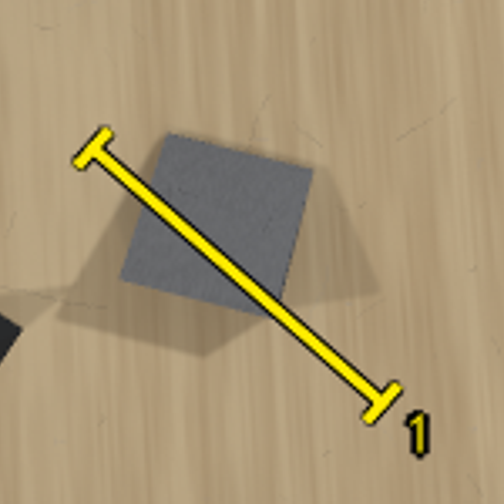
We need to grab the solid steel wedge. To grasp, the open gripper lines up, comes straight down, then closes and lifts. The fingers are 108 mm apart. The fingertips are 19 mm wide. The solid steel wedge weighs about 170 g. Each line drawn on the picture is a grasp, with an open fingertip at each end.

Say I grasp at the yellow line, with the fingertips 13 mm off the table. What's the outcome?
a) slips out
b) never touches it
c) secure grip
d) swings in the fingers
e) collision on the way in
a
